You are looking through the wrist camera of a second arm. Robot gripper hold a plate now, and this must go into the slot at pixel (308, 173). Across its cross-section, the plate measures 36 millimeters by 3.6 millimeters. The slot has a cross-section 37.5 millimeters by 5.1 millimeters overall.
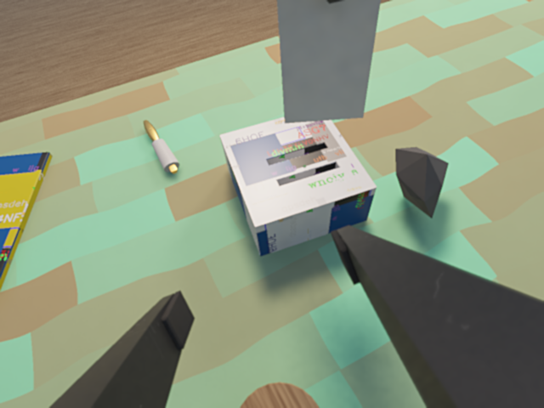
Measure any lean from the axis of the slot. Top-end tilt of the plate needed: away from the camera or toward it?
The top end needs tilting 3° toward the camera.
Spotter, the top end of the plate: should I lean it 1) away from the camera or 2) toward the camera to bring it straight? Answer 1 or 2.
2
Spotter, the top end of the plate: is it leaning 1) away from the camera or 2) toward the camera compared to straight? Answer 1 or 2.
1
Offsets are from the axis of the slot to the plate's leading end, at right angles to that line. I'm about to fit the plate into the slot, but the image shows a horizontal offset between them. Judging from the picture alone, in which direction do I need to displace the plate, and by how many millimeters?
Left, 6.1 mm.
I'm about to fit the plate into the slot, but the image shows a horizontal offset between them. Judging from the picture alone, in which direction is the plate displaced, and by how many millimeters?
Right, 6.1 mm.
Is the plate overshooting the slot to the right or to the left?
right
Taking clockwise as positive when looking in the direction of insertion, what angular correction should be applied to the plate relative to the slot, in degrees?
-18°
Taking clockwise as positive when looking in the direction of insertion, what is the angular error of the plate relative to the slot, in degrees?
18°
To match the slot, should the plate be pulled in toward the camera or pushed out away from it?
Pushed out
